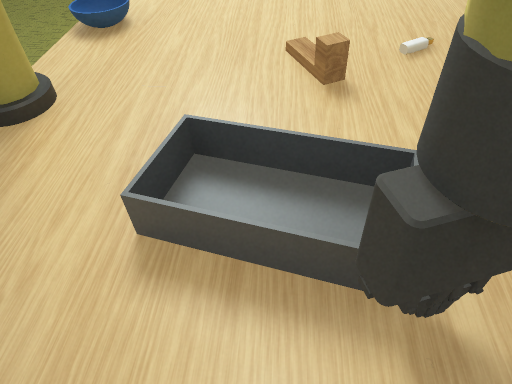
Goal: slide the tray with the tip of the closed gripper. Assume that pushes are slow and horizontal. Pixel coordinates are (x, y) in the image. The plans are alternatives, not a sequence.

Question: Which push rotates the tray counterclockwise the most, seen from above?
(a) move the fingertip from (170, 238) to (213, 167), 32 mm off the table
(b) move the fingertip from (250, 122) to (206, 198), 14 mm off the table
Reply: (b)

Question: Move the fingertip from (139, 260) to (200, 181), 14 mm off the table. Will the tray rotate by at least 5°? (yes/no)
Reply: yes

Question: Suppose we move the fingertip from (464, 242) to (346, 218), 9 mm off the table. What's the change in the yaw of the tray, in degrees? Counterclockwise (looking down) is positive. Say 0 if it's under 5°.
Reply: 0

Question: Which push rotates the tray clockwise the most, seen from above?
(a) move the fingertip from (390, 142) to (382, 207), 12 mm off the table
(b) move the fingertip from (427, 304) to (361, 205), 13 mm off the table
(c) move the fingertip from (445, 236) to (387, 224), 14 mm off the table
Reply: (a)

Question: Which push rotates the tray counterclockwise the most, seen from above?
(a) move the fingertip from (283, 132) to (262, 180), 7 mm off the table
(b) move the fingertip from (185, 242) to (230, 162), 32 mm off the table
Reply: (a)
